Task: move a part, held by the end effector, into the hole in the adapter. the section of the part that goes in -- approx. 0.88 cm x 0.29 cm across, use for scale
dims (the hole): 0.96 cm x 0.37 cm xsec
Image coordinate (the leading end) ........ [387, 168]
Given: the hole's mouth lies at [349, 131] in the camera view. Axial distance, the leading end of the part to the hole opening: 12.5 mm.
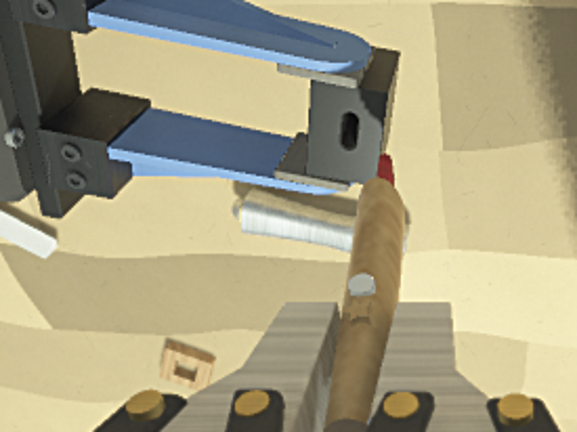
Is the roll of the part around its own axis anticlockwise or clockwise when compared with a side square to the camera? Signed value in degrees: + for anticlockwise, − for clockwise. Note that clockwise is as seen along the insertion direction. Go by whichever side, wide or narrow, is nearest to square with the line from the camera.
12
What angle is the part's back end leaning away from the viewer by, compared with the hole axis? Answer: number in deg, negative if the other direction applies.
7
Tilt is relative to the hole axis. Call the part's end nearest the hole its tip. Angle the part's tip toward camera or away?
away
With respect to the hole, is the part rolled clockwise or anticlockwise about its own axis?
anticlockwise
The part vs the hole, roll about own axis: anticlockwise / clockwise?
anticlockwise
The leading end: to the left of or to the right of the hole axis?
right
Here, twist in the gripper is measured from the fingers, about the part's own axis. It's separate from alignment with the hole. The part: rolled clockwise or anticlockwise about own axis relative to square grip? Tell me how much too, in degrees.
0°
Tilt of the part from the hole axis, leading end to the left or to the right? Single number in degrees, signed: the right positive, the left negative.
-5
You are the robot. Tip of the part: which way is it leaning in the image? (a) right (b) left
b
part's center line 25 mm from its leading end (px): [378, 246]
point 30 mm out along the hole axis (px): [324, 199]
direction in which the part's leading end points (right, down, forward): [-0.01, -0.70, 0.71]
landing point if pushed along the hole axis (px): [393, 142]
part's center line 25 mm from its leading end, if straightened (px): [371, 232]
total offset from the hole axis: 10.7 mm
